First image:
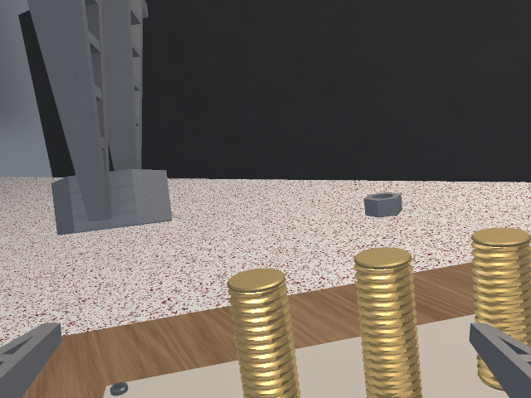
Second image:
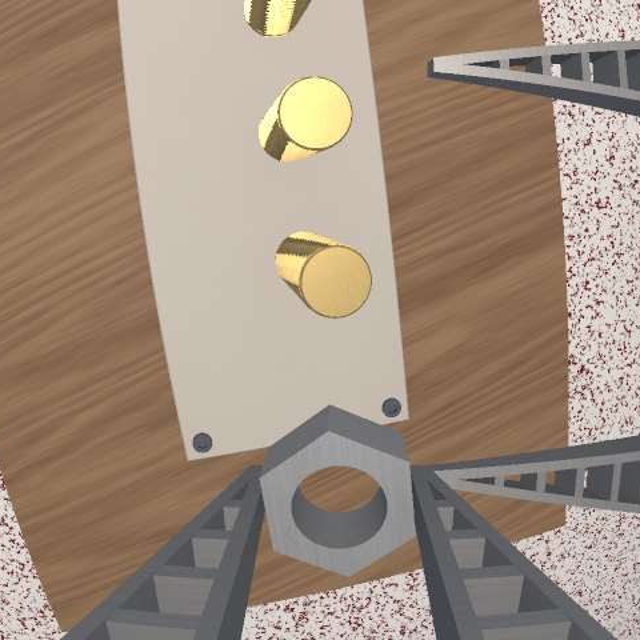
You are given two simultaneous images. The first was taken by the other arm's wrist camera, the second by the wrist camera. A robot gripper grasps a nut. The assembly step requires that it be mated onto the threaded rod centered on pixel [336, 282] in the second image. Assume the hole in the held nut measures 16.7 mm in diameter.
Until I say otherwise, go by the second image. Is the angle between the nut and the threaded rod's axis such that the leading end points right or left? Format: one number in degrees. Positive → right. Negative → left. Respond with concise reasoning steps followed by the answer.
Leading end at (339, 475)
10 mm back along its center line: (339, 499)
If it were straight, that would be at (351, 498)
The difference has a component of 11.7 px left
At about 5.49 px/mm, that's 11.7 / 5.49 = 2.1 mm
Its back end leans asin(2.1 / 10) = 12° that way, so its leading end points right
Answer: +12

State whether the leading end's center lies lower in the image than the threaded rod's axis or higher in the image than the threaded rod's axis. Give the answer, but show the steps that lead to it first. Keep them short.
Leading end at (339, 475), threaded rod at (336, 282)
Gap along the axis ≈ 17.5 mm
Pushed straight on, it lands at (322, 440)
Its miss has a component of 158.2 px down in the image
Scale that way ≈ 4.55 px/mm
Offset = 158.2 / 4.55 = 34.8 mm
Answer: lower

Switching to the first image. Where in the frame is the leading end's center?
(115, 228)

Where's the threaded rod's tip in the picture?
(255, 277)

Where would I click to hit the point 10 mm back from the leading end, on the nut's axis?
(111, 190)

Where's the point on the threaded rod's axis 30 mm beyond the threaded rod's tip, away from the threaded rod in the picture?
(240, 165)

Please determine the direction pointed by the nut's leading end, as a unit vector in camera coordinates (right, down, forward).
[0.13, 0.99, -0.02]

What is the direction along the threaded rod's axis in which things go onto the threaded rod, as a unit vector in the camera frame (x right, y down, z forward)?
[0.13, 0.97, 0.20]

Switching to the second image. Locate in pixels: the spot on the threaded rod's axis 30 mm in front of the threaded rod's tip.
(376, 309)

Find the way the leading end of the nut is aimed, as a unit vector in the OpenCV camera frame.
[0.00, -0.20, 0.98]

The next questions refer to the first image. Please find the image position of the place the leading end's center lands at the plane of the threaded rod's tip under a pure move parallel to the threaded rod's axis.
(127, 290)
